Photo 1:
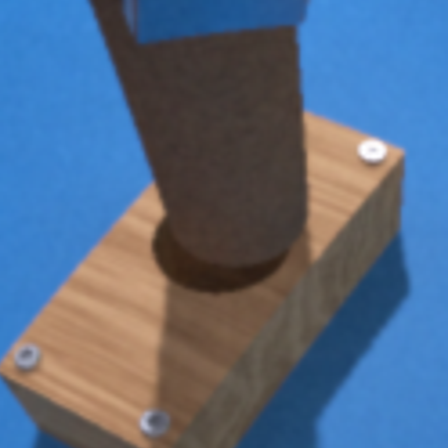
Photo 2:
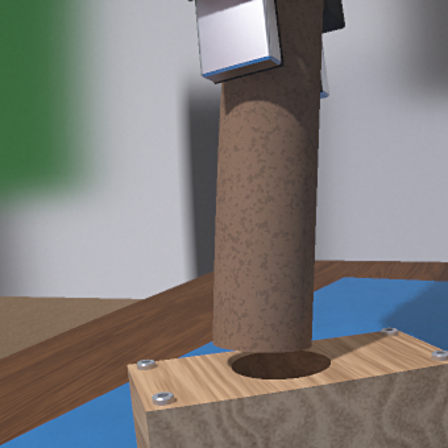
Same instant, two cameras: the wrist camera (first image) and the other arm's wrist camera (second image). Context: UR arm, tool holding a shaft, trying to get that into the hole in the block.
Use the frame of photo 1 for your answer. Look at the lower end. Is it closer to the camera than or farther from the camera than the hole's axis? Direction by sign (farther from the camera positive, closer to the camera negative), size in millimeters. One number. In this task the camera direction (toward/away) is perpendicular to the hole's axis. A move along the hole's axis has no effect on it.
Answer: +2.7
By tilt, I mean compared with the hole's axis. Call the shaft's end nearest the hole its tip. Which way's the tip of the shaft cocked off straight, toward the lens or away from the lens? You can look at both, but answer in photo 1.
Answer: Away
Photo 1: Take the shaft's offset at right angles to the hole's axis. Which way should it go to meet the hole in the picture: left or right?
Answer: Left
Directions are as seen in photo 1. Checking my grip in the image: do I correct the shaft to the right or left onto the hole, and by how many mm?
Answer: Left, 4.6 mm
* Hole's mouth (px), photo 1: (221, 238)
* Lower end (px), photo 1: (237, 208)
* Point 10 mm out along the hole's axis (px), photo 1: (215, 209)
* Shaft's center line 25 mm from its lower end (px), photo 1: (224, 139)
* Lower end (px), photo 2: (262, 344)
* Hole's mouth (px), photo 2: (281, 363)
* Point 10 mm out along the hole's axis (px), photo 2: (279, 331)
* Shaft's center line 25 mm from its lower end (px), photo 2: (264, 260)
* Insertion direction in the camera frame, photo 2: [0.03, 0.97, 0.22]
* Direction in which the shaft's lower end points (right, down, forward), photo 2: [-0.03, 0.99, 0.11]
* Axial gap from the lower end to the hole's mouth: 6.3 mm
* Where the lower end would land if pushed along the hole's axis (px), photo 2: (263, 364)
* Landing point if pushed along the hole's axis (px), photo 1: (241, 226)
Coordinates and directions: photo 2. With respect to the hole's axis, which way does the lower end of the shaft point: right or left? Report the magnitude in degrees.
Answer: 4 degrees left
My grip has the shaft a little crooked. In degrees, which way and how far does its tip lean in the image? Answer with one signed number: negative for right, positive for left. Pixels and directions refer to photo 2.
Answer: 4°
